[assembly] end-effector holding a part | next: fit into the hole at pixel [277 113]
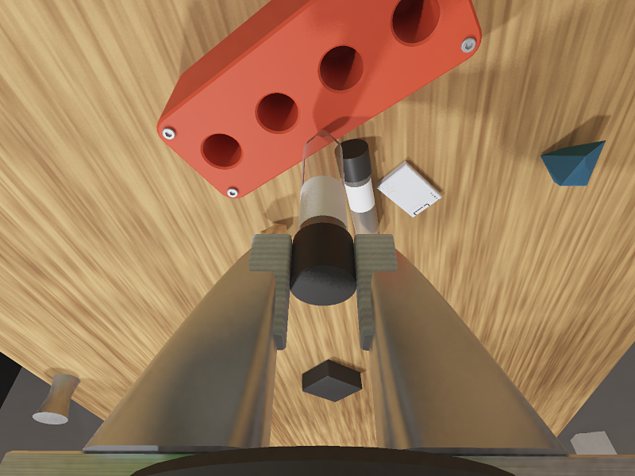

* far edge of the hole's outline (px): (279, 132)
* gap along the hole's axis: 0 mm
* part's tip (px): (322, 133)
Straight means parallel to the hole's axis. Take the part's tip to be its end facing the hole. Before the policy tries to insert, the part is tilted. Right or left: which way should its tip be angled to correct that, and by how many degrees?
Left, 4 degrees
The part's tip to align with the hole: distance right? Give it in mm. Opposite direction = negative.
-17
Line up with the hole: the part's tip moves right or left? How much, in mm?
17 mm left
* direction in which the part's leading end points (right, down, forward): [0.01, -0.72, 0.69]
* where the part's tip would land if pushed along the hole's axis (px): (322, 133)
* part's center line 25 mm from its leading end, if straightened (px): (327, 171)
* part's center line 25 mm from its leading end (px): (322, 172)
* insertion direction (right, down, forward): [-0.05, -0.70, 0.71]
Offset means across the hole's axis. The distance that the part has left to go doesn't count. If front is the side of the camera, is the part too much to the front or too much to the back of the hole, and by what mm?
Too much to the back, 9 mm.
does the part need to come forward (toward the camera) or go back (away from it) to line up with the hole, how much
forward, 9 mm
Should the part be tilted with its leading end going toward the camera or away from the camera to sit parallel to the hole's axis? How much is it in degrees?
1° away
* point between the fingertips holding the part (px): (322, 242)
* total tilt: 4°
